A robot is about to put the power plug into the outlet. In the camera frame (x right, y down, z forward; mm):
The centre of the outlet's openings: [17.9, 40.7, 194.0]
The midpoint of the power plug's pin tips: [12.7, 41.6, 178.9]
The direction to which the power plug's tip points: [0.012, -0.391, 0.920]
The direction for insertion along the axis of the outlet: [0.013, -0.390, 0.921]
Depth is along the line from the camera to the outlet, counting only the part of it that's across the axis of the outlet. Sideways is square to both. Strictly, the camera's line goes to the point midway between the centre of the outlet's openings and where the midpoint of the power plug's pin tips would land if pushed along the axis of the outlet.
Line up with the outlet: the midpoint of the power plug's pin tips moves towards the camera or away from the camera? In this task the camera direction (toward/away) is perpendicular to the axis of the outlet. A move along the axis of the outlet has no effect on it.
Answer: Away

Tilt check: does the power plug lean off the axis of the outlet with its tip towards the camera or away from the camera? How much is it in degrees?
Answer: 0°

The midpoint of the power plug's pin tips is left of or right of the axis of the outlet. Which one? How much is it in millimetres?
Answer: Left, 4.3 mm
